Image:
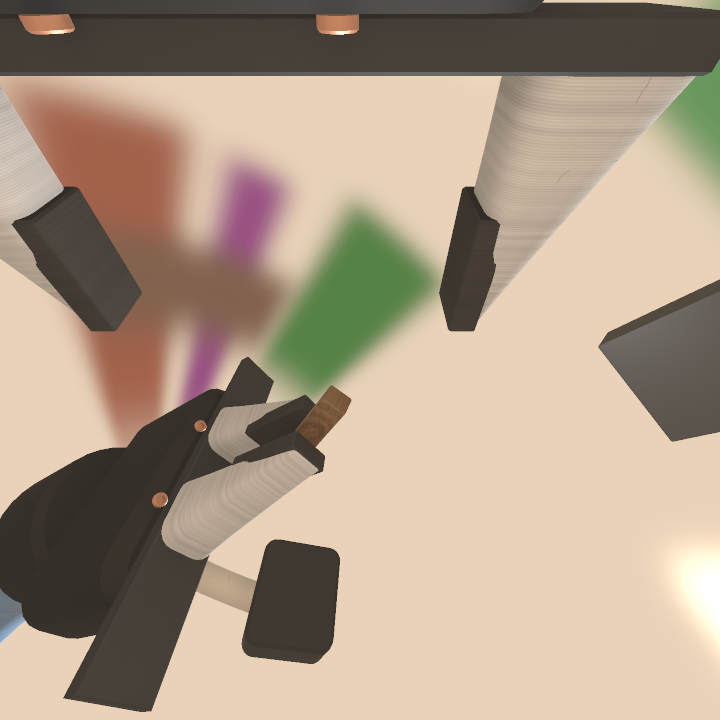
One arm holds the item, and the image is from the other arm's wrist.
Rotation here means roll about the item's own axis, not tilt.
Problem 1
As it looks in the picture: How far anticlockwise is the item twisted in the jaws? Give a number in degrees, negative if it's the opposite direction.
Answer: -15.0
